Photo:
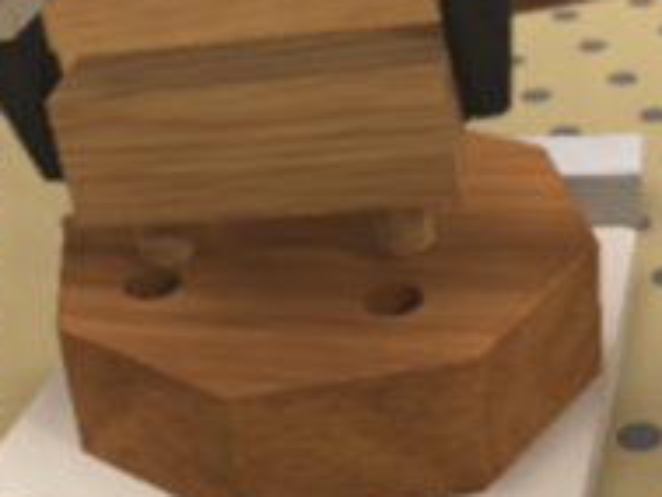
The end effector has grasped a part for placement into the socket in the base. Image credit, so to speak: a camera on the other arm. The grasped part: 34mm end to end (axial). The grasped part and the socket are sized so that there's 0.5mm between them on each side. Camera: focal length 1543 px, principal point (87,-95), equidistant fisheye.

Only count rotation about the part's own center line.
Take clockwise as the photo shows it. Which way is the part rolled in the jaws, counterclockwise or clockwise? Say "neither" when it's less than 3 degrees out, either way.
neither
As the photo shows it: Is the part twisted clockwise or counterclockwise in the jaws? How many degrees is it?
0 degrees
